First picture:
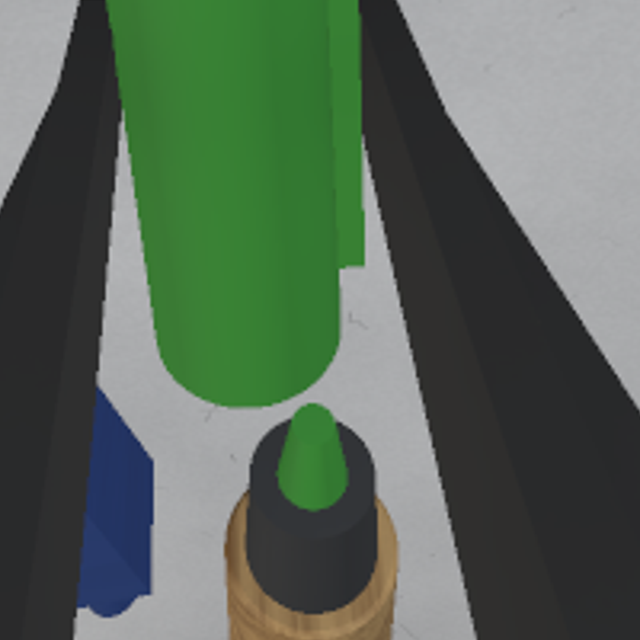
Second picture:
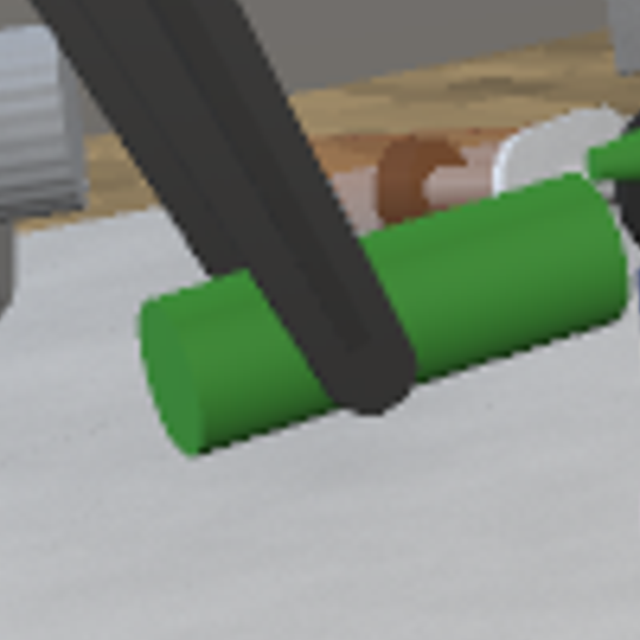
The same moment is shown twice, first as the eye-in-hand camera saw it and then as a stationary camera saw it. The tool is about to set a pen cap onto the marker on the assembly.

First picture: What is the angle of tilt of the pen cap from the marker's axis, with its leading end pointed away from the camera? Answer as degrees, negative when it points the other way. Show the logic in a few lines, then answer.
If it were straight, the pen cap would be seen about 33° from end-on
It's seen about 38° from end-on
Its tail end leans 38 - 33 = 5° away from the camera, so its leading end points toward the camera
Answer: -5
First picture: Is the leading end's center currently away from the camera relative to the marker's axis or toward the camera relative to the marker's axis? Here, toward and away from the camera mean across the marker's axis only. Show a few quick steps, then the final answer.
The first picture: leading end at (248, 327), marker at (313, 423)
The second picture: leading end at (594, 247), marker at (591, 166)
Let g be the gap along the axis, d the offset away from the first picture's camera, and s the offset to the right in the first picture
s ≈ -6.2 mm
In the first picture it looks 8.4 mm out along the axis: 0.5 g + 0.87 d + 0.04 s = 8.4
In the second picture it looks 1.5 mm out along the axis: 0.94 g + 0.07 d + 0.34 s = 1.5
Solving: g = 3.2 mm, d = 8.1 mm
Answer: Away
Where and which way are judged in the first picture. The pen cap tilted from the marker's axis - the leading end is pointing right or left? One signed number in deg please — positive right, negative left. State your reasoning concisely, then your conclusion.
Leading end at (248, 327)
30 mm back along its center line: (227, 103)
If it were straight, that would be at (242, 122)
The difference has a component of 15.1 px left
At about 11.55 px/mm, that's 15.1 / 11.55 = 1.3 mm
Its tail end leans asin(1.3 / 30) = 2° that way, so its leading end points right
Answer: 2
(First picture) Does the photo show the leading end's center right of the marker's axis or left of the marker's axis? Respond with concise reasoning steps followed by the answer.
Leading end at (248, 327), marker at (313, 423)
Gap along the axis ≈ 3.2 mm
Pushed straight on, it lands at (249, 346)
Its miss has a component of 63.7 px left
Scale that way ≈ 10.28 px/mm
Offset = 63.7 / 10.28 = 6.2 mm
Answer: Left
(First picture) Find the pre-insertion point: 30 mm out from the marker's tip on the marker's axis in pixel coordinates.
(316, 224)
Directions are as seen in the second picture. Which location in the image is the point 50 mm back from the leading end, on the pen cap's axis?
(194, 371)
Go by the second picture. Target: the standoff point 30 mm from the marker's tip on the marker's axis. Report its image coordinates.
(351, 216)
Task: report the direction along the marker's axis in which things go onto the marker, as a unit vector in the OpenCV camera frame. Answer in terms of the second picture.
[0.90, -0.15, 0.42]
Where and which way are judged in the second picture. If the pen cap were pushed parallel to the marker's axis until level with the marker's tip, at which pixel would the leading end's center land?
(619, 241)
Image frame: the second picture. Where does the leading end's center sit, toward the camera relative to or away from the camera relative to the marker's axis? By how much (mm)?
Toward, 4.3 mm
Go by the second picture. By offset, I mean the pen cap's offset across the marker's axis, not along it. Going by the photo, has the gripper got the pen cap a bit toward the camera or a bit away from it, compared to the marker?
A bit toward the camera, 4.3 mm.
